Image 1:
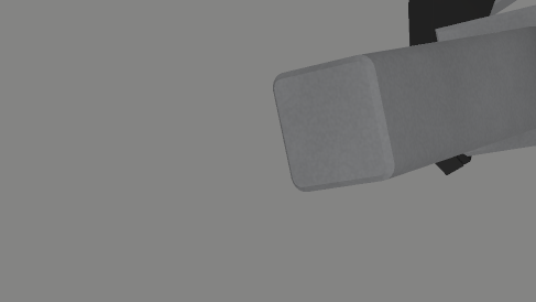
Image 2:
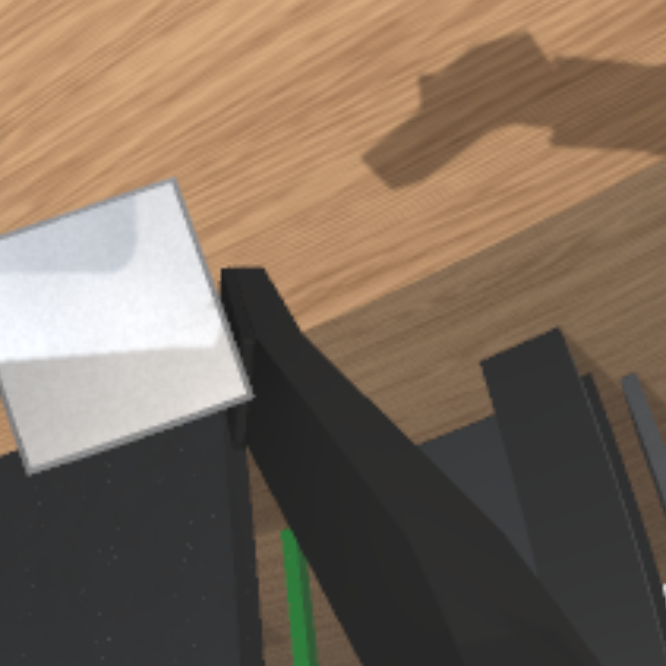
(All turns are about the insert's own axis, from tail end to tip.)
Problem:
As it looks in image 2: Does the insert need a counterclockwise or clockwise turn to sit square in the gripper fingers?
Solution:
clockwise

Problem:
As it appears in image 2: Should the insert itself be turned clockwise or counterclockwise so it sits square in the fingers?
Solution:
clockwise

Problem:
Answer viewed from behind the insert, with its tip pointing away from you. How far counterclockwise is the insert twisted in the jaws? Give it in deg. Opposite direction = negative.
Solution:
19

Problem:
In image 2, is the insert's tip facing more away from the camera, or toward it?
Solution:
away

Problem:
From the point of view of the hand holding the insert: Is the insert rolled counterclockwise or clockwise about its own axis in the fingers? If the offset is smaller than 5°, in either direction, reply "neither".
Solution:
counterclockwise
